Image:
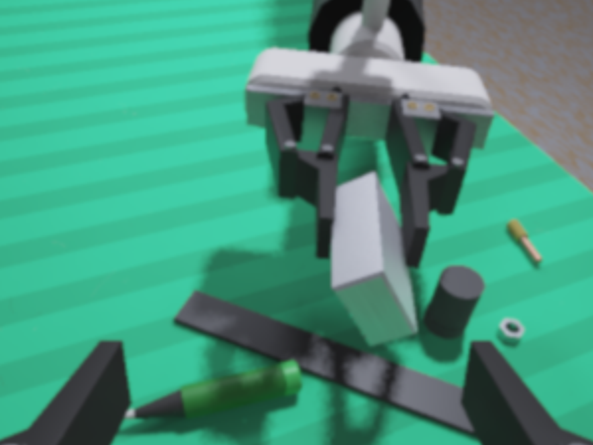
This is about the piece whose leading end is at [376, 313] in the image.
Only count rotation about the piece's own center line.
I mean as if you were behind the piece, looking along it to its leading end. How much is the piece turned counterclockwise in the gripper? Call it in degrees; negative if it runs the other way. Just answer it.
-32
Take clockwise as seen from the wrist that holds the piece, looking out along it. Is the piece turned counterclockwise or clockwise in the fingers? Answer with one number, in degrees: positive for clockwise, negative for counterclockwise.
32
